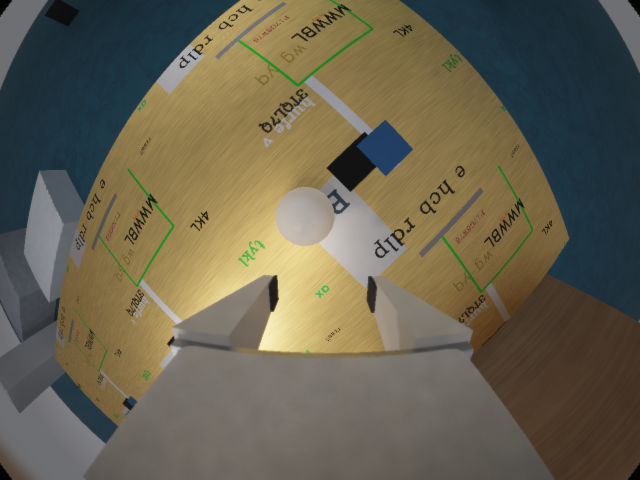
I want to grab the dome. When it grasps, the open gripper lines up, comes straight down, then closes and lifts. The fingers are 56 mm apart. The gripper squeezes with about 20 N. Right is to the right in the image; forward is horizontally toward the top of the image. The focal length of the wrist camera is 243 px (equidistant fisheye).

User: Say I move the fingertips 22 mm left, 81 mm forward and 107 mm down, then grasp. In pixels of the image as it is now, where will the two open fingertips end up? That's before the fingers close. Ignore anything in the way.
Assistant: (273, 170) and (328, 170)

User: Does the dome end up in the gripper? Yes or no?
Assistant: No
